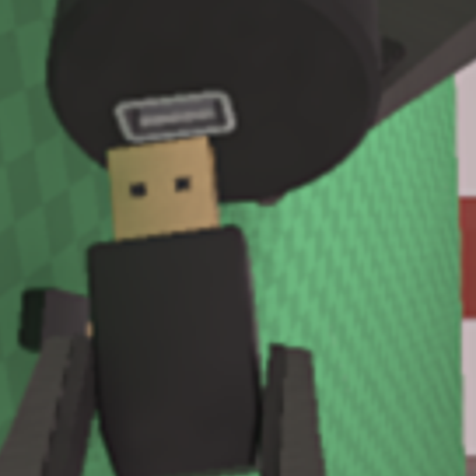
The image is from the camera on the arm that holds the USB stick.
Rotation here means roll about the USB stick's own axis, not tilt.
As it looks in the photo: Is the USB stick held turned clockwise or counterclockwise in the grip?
Counterclockwise
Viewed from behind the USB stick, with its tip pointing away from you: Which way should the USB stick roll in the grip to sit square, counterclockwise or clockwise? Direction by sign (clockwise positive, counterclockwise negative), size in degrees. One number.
6
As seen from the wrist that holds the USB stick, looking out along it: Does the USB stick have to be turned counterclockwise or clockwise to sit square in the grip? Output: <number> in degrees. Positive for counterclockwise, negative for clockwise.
-6
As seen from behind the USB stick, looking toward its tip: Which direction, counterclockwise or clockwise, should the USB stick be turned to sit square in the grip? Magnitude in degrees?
Clockwise, 6°
